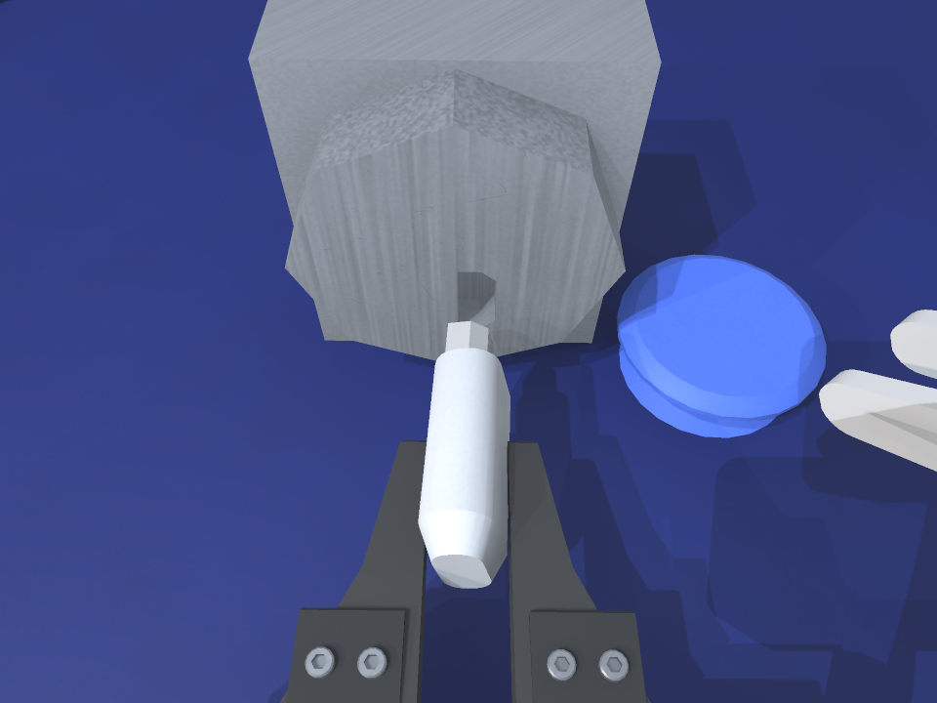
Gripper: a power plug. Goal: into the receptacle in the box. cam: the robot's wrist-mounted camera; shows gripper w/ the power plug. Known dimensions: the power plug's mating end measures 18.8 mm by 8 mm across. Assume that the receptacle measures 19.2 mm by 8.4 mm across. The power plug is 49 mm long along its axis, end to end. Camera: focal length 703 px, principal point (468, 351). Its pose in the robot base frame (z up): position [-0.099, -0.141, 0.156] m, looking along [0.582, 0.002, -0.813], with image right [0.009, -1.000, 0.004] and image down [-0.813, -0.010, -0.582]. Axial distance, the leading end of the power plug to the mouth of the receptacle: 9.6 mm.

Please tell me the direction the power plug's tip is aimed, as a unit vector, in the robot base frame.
[1.00, -0.05, -0.05]
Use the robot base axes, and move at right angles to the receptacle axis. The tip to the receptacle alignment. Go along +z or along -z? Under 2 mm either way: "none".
+z
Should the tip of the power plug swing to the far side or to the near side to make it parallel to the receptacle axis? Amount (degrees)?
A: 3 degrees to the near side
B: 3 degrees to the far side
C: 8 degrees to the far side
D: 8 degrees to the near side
A
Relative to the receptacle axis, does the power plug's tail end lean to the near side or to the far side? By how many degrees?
3 degrees to the near side
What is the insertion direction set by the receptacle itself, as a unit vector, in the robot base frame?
[1.00, 0.00, 0.00]
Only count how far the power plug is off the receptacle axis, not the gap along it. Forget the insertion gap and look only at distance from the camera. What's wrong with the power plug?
Too far from the camera.
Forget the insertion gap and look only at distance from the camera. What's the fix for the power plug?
Move it toward the camera.
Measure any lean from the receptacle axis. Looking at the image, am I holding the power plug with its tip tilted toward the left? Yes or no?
No
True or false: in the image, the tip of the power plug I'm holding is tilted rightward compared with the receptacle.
True
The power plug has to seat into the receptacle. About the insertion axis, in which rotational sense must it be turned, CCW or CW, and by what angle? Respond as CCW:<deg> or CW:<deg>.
CW:12
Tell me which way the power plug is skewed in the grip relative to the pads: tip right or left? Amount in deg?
3 degrees right
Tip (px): (476, 348)
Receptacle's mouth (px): (476, 301)
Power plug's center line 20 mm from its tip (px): (471, 427)
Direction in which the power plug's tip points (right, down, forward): [0.06, -0.78, 0.62]
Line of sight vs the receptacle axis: 50 degrees
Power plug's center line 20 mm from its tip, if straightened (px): (475, 430)
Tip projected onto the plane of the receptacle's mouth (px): (476, 313)
